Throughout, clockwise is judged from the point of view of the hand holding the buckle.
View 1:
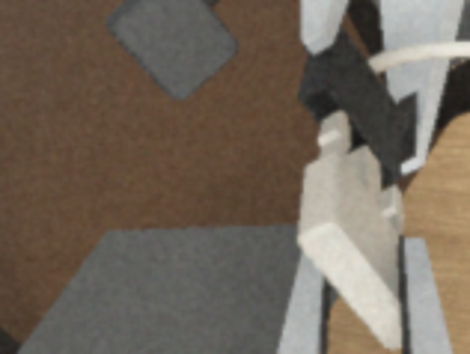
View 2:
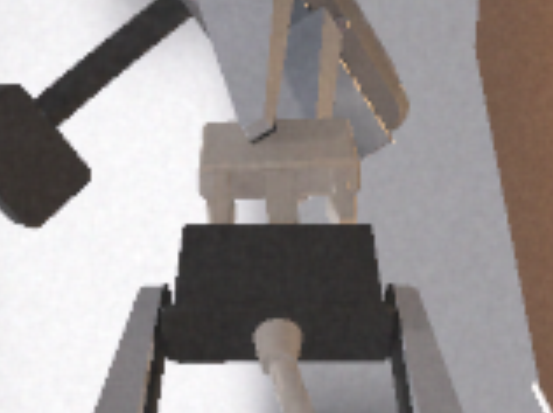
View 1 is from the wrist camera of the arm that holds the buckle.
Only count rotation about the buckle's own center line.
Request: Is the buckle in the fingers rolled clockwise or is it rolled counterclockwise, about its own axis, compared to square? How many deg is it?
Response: Counterclockwise, 31°
